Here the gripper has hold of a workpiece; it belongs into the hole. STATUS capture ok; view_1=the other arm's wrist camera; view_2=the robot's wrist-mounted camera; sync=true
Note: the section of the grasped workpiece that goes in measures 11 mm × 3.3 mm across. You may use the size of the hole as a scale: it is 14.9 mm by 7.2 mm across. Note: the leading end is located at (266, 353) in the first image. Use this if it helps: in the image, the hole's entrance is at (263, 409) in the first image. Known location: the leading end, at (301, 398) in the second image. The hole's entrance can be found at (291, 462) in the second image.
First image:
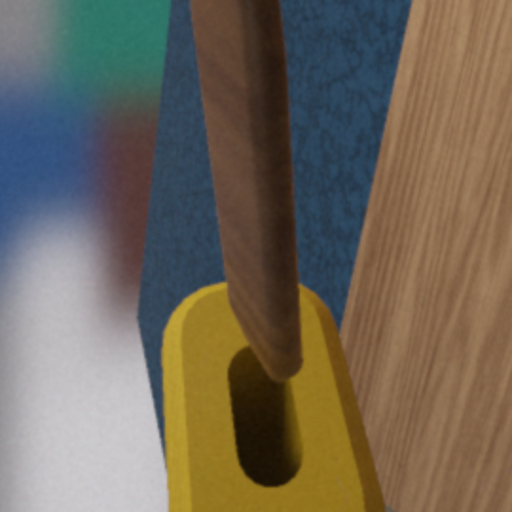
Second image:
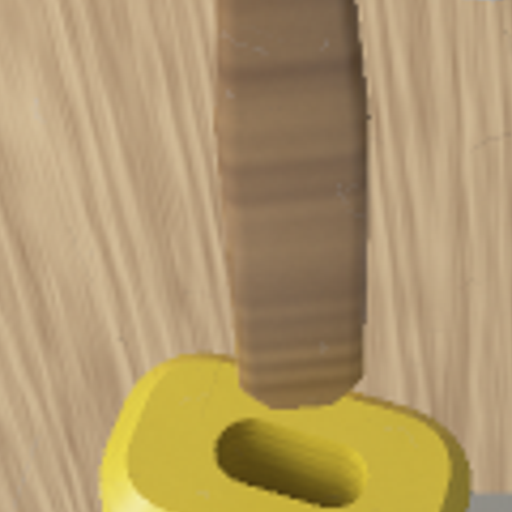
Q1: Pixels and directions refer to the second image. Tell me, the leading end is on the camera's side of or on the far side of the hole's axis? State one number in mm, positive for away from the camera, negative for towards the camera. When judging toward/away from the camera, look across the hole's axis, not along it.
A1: 0

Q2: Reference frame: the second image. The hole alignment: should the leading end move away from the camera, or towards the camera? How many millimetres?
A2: 0 mm

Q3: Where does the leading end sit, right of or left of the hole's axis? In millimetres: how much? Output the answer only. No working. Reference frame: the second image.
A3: 0 mm

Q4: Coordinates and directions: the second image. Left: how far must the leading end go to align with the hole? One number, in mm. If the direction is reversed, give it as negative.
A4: 0

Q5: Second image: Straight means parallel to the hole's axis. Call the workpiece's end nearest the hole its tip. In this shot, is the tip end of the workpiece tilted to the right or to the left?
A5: It's tilted to the right.

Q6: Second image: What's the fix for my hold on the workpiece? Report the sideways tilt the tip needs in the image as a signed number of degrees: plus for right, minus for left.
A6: -5°

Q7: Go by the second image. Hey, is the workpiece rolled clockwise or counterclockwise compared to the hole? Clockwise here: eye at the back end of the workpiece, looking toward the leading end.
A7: Counterclockwise

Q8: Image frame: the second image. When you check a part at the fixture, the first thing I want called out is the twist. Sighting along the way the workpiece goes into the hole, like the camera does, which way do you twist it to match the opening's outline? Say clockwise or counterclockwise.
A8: clockwise

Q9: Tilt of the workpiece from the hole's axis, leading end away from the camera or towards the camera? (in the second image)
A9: Away
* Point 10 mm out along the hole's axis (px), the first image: (264, 360)
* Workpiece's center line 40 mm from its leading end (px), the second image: (291, 113)
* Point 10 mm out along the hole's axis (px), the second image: (298, 408)
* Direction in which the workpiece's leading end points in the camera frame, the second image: [0.16, 0.56, 0.81]
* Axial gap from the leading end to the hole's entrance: 12 mm
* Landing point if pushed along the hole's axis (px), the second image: (293, 461)
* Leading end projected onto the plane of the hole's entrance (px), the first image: (265, 410)
